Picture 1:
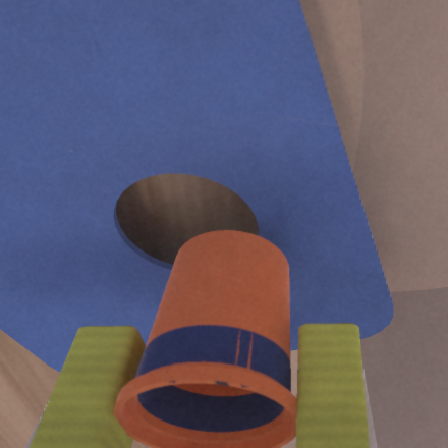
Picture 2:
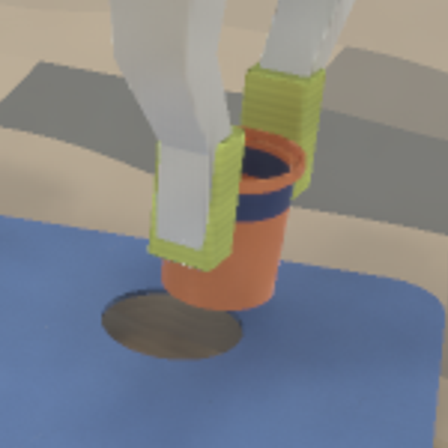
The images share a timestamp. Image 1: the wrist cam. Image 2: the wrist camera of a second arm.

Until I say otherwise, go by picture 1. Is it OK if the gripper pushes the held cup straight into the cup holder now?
Not yet. Shift the held cup 10.6 mm left. Then push it straight in.
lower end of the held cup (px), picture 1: (232, 269)
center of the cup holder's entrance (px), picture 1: (187, 228)
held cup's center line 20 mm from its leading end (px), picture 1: (218, 361)
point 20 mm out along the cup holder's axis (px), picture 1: (165, 311)
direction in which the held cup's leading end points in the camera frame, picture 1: [-0.01, -0.66, 0.75]
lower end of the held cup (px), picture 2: (217, 283)
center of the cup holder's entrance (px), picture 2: (171, 322)
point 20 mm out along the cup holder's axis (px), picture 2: (179, 239)
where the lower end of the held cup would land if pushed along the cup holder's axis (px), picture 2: (213, 311)
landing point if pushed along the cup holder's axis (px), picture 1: (236, 243)
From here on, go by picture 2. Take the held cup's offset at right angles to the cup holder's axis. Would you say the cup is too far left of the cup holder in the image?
No
